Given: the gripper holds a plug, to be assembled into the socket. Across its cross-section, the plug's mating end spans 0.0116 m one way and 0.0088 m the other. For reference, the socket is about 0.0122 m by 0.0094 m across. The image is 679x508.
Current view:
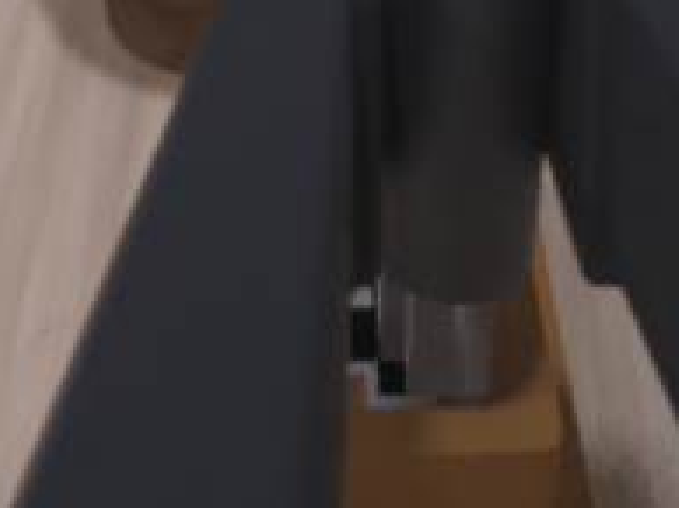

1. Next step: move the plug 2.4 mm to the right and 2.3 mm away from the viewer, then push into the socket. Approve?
No. That move goes the wrong way. Move the plug 2.4 mm to the left and 2.3 mm away from the viewer. Then push it straight in.
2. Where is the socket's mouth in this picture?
[415, 332]
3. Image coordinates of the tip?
[443, 335]
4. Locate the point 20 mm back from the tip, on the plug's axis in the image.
[452, 169]
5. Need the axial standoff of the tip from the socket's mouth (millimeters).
2.8
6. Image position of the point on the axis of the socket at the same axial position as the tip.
[415, 311]
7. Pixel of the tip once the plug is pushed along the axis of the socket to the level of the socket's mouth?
[443, 356]
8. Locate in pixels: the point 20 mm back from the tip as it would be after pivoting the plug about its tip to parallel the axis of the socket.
[445, 172]
